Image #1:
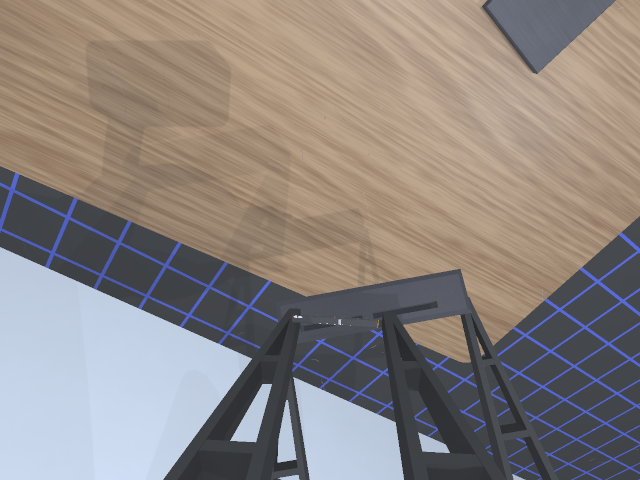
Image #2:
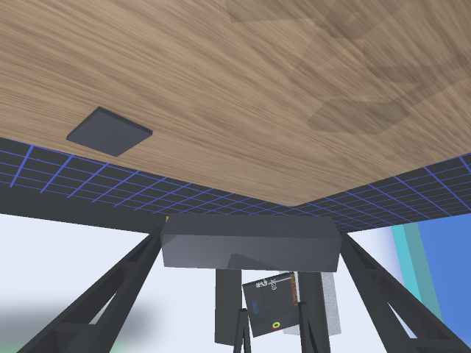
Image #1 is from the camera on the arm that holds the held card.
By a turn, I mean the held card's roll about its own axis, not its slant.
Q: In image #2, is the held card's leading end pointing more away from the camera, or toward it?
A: Toward
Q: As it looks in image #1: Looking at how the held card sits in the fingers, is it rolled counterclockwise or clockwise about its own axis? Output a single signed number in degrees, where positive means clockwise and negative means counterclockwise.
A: 2
